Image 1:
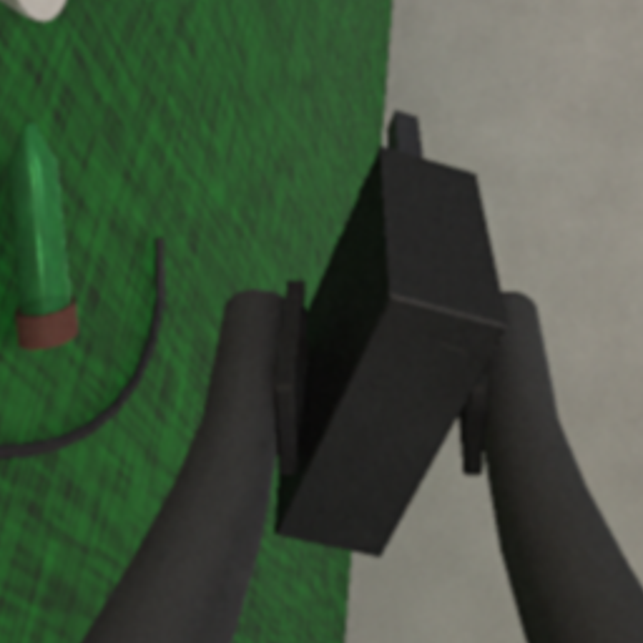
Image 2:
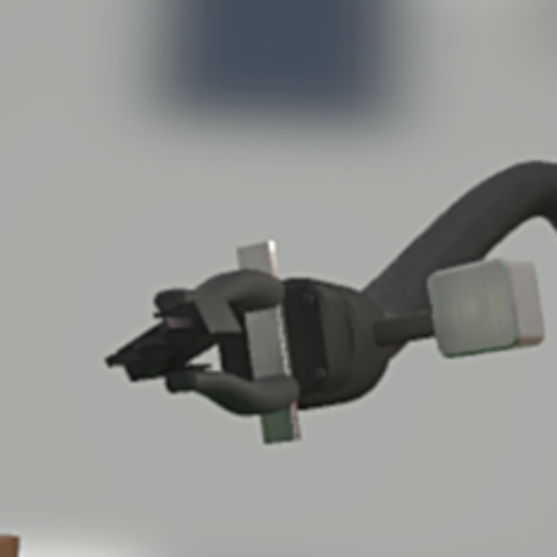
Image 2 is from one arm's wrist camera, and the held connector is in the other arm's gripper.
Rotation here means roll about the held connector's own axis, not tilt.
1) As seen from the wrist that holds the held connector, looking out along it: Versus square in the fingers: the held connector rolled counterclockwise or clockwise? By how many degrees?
Clockwise, 20.5°
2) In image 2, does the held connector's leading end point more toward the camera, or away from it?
Toward
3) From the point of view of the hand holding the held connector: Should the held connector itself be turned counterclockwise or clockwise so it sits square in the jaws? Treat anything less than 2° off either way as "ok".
Counterclockwise
